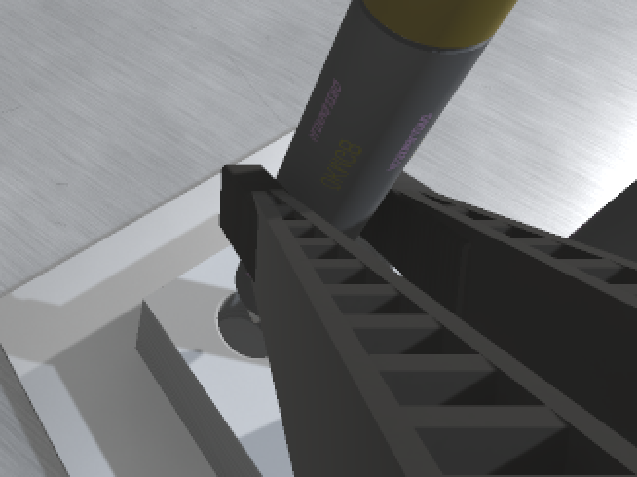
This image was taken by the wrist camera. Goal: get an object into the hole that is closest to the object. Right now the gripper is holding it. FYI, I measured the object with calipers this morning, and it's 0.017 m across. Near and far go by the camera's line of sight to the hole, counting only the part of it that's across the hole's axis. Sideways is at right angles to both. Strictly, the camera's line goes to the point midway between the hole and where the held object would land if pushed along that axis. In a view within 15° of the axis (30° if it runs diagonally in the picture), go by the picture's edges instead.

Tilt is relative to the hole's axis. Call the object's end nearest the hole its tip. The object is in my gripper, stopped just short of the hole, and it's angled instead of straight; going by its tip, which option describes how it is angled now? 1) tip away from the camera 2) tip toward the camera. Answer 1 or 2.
2
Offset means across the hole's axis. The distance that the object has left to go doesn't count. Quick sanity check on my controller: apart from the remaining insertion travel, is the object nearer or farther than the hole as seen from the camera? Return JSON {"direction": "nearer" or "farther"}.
{"direction": "nearer"}
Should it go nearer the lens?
No
